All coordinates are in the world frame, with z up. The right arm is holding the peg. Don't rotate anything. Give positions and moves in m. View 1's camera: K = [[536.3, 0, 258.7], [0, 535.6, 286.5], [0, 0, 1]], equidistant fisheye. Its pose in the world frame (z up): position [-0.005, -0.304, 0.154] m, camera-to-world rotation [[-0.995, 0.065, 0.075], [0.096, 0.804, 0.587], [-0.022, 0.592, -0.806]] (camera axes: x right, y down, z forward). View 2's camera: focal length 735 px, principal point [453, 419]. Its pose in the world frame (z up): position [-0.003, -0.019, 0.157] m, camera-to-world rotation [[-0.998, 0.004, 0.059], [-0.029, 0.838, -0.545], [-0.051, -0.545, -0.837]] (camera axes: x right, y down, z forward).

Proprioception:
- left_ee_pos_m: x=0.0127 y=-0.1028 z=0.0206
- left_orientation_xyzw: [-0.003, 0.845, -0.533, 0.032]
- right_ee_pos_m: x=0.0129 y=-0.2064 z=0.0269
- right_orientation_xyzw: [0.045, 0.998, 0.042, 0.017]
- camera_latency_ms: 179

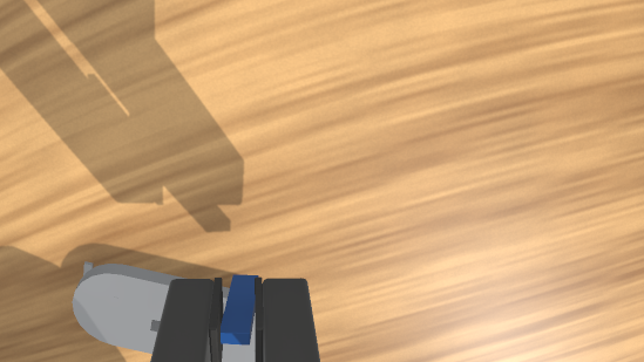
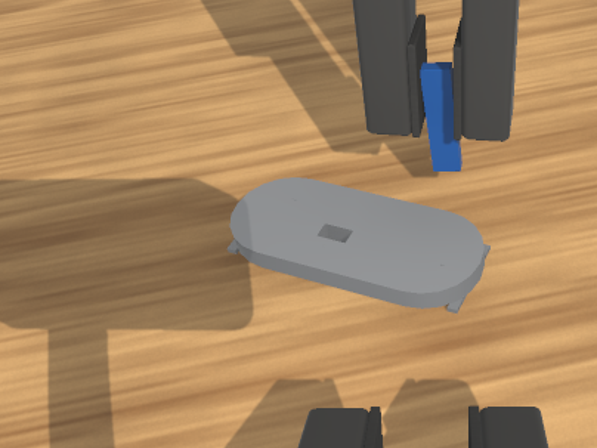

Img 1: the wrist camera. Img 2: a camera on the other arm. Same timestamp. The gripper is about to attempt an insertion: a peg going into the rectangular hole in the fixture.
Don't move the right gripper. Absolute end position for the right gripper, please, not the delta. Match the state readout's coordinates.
x=0.0129 y=-0.2064 z=0.0269
